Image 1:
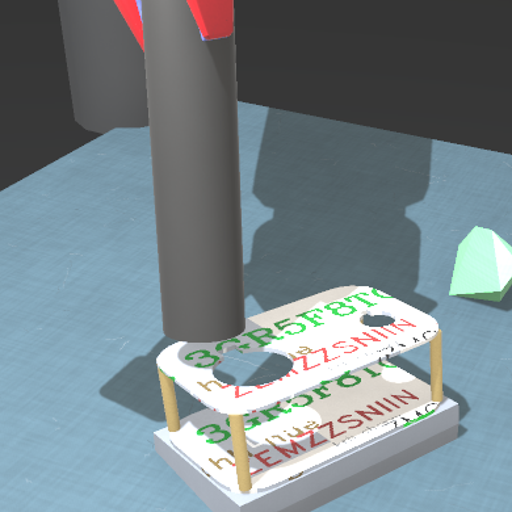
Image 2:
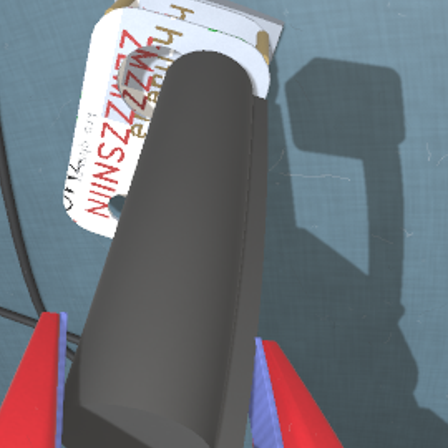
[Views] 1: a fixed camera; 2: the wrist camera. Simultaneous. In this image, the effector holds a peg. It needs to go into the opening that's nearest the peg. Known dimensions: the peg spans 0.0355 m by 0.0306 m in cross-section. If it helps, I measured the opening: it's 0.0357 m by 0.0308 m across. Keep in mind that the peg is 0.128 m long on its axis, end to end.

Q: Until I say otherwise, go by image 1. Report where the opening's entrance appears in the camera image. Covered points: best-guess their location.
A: [253, 366]
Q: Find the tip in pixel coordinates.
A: [204, 328]
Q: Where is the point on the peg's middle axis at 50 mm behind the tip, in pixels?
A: [197, 199]
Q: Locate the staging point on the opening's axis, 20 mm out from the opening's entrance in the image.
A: [247, 319]
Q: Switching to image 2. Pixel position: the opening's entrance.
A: [158, 84]
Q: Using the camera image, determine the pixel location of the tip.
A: [207, 90]
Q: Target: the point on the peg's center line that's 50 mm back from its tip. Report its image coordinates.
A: [191, 179]
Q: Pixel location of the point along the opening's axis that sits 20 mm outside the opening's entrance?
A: [147, 105]
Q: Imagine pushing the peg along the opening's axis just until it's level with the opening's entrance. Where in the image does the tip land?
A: [211, 77]
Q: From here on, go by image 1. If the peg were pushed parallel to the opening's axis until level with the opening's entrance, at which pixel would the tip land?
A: [208, 357]
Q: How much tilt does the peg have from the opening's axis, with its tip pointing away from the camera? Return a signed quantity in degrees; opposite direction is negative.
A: -5
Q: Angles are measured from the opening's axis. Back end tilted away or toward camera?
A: away
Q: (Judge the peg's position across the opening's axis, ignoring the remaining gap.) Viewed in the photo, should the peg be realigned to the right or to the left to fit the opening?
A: Right
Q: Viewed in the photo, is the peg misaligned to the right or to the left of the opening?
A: Left
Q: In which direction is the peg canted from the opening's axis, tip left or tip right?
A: Left
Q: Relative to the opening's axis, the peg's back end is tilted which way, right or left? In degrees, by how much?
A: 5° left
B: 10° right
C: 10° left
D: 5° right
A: D
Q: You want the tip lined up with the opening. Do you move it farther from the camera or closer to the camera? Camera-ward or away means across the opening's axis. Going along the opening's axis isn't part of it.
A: Closer
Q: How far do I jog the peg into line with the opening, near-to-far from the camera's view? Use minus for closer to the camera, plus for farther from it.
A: -12 mm
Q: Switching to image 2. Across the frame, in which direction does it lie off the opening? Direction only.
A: right
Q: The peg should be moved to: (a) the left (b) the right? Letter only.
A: a
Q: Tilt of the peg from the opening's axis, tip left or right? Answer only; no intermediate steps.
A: Left
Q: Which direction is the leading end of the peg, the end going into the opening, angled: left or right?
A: left
